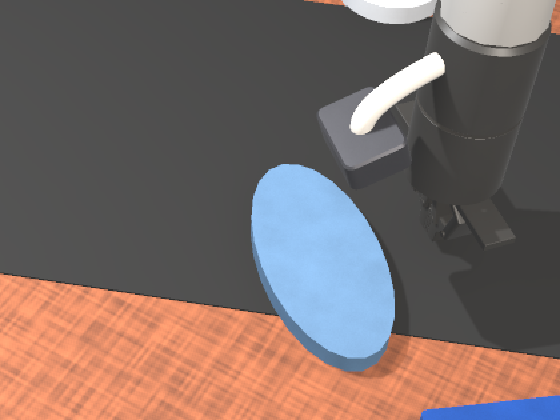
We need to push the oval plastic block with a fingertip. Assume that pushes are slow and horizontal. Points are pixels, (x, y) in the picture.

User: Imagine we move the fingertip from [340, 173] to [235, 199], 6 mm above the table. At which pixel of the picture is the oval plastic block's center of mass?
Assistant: [320, 261]

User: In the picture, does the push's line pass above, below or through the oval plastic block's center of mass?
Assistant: Above it

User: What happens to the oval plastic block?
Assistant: It slides, and turns counterclockwise by about 40° (seen from above).
